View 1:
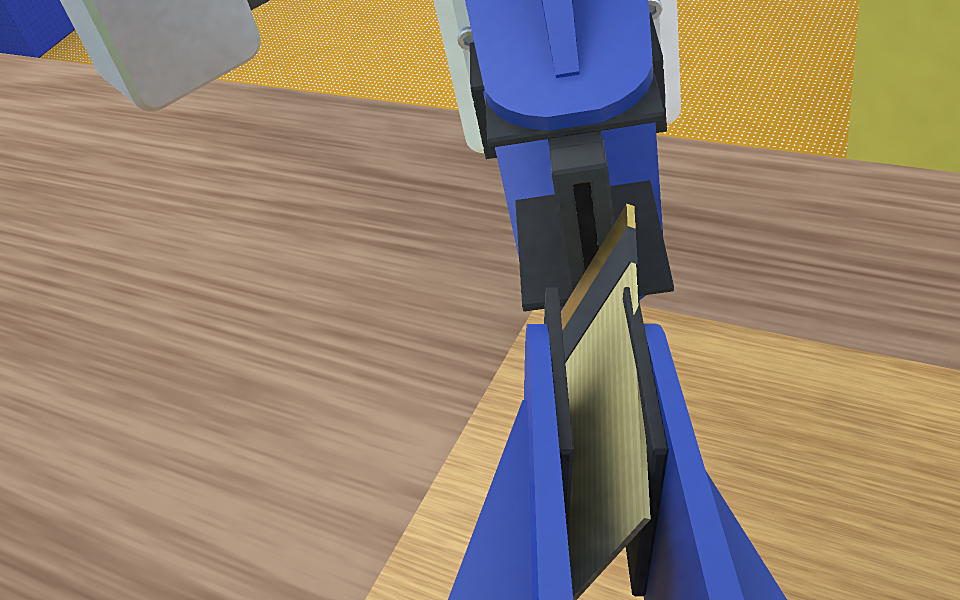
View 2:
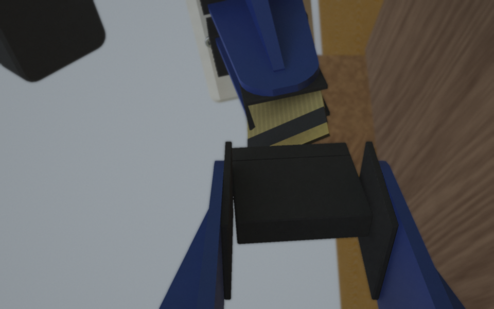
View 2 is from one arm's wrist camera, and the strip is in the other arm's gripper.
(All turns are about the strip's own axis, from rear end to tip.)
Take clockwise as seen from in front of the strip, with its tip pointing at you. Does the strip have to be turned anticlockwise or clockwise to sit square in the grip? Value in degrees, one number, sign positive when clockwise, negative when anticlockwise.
20

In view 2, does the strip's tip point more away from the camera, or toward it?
Toward
